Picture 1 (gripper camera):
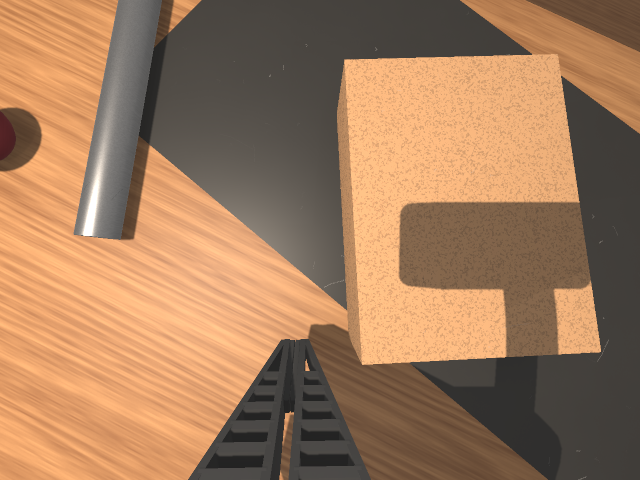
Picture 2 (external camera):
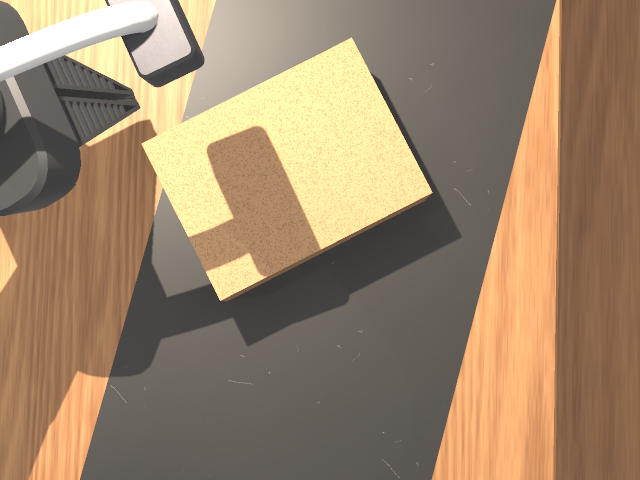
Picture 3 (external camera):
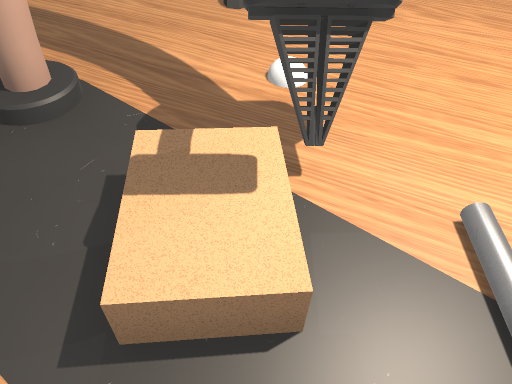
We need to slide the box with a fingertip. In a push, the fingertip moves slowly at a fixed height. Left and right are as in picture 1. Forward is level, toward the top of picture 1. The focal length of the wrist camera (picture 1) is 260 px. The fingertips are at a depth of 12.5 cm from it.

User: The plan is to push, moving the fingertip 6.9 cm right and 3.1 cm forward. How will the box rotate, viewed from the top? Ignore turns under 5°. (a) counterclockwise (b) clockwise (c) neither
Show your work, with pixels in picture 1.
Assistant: The push goes from (295, 345) to (434, 279).
In picture 1, it goes mostly right.
The center of mass is at (442, 209). Projected to the push's height, it's at (449, 206).
The push's line passes below the center of mass.
Pushing right, below the center of mass, turns it counterclockwise.
Answer: a

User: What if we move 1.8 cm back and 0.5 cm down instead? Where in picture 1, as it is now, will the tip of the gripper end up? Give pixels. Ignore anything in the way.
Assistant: (295, 379)

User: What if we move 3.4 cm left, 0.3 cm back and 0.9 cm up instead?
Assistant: (217, 359)
